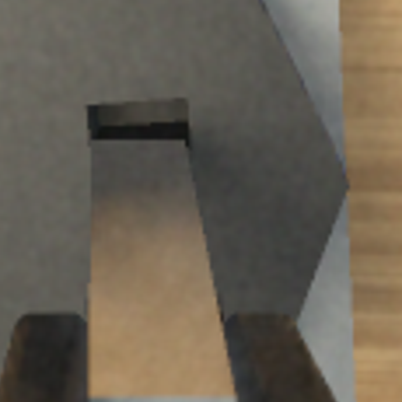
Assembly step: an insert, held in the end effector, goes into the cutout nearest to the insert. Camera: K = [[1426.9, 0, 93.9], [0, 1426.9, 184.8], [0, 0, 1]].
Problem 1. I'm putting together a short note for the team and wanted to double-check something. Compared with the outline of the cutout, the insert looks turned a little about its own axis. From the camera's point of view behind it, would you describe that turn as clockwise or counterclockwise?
Clockwise
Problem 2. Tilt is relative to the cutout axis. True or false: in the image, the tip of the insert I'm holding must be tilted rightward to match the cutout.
True
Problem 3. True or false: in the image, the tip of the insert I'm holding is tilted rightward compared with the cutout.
False
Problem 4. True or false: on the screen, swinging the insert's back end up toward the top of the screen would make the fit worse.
False
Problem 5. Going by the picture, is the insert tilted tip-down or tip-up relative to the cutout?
tip-up
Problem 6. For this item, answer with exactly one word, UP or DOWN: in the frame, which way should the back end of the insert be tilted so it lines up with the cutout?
UP
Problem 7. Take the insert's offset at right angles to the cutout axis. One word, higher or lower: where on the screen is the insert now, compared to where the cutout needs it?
lower
